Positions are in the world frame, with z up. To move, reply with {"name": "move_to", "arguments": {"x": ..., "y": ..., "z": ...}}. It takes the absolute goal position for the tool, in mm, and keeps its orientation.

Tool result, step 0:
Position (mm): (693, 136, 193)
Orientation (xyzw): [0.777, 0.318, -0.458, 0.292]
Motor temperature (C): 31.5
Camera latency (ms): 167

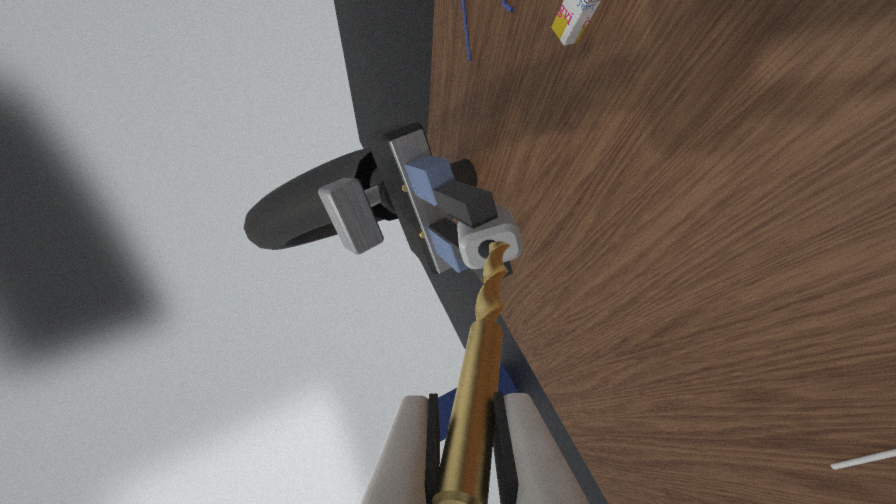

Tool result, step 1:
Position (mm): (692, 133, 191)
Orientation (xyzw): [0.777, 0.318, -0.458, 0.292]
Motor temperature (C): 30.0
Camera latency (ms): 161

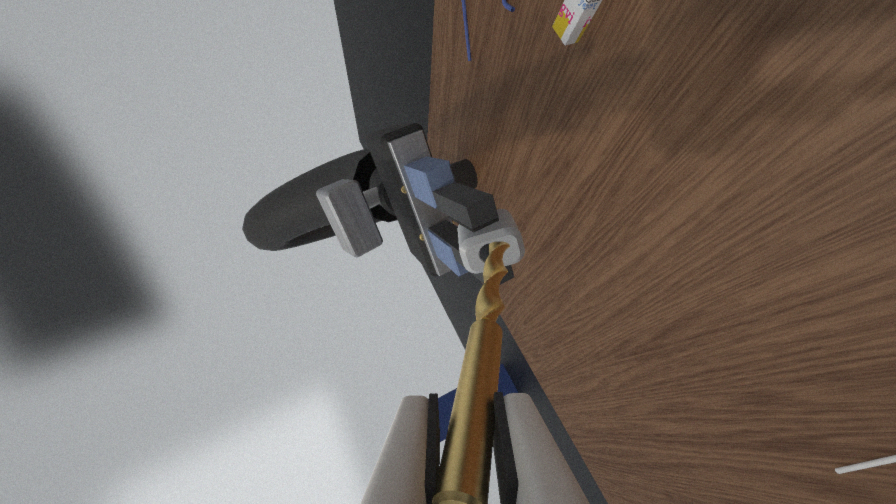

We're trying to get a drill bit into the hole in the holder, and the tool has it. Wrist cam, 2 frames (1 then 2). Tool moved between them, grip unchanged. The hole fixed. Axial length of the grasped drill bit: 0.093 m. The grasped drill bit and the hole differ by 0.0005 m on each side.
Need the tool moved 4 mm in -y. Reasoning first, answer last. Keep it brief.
Now at (692, 133, 191)
Move by (0, -4, 0)
x: 692 + 0 = 692
y: 133 - 4 = 129
z: 191 + 0 = 191
Answer: {"name": "move_to", "arguments": {"x": 692, "y": 129, "z": 191}}

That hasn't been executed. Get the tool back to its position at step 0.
{"name": "move_to", "arguments": {"x": 693, "y": 136, "z": 193}}
